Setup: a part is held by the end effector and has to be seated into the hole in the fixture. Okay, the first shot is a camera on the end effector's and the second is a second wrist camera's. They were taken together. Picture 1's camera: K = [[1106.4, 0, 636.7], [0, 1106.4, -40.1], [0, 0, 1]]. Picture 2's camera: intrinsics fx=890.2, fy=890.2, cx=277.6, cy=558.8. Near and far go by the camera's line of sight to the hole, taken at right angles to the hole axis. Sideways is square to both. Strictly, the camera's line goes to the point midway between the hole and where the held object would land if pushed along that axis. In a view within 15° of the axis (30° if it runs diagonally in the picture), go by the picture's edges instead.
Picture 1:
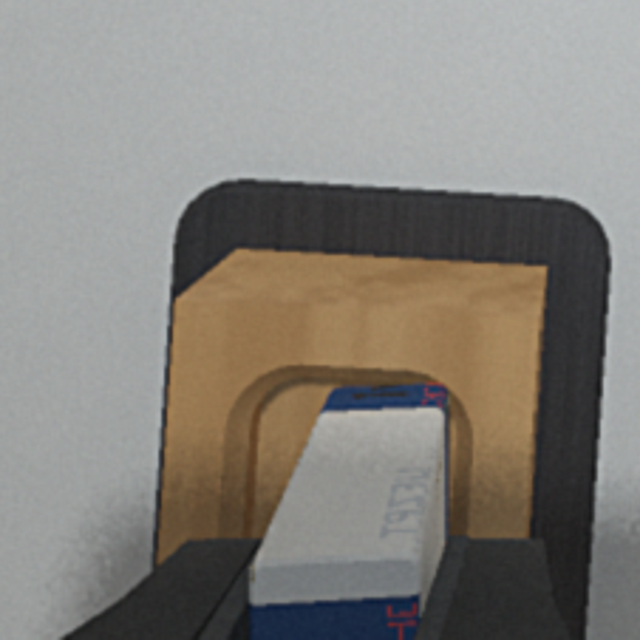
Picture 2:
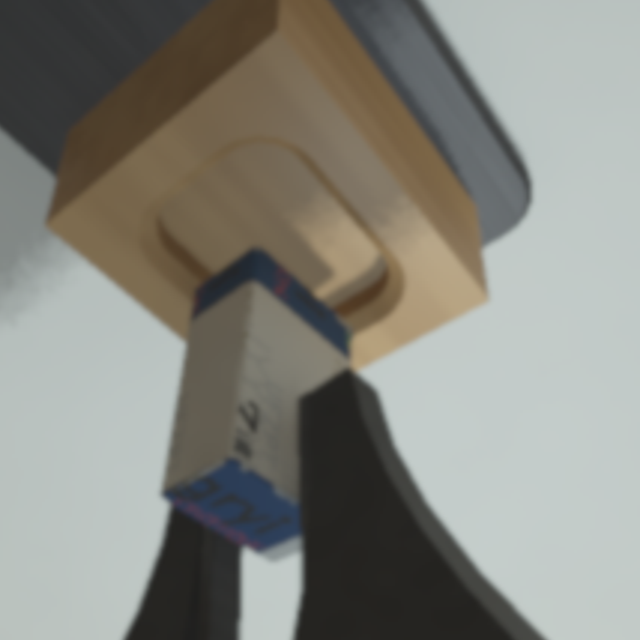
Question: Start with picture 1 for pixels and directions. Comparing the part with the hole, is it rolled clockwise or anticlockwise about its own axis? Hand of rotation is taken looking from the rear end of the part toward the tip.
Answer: Anticlockwise

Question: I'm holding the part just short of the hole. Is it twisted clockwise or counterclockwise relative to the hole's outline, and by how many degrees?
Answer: Counterclockwise, 4 degrees.

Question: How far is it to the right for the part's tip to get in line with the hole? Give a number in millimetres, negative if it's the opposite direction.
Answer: -1.9

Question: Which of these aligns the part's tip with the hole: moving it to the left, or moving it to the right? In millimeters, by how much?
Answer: 1.9 mm left

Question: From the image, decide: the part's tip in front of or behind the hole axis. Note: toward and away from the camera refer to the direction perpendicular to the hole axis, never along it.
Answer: In front

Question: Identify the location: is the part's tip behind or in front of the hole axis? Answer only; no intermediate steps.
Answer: In front

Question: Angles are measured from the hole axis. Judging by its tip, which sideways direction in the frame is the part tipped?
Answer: Left

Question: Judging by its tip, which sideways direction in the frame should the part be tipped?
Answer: Right

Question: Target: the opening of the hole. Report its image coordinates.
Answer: (343, 524)

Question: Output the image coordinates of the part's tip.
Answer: (388, 477)

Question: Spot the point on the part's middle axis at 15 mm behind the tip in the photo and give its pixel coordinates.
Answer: (362, 579)

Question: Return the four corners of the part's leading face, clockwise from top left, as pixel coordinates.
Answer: (327, 386), (449, 381), (449, 567), (327, 574)

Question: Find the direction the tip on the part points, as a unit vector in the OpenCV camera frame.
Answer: [-0.10, 0.00, 0.99]

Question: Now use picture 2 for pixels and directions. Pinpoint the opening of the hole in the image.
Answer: (275, 264)

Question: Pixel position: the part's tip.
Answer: (275, 309)

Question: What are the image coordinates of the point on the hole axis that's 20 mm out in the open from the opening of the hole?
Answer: (268, 412)

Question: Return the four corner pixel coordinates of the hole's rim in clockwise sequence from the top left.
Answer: (135, 234), (268, 133), (406, 293), (280, 365)

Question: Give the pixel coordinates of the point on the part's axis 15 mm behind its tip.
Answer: (263, 419)

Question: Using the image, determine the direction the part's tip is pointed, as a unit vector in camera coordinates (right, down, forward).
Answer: [0.07, -0.86, 0.50]

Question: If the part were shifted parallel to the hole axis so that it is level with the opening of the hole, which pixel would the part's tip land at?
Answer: (275, 306)

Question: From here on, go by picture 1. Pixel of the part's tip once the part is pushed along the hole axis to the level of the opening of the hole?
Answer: (389, 474)

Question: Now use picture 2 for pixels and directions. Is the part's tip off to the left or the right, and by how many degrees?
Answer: The right, 3°
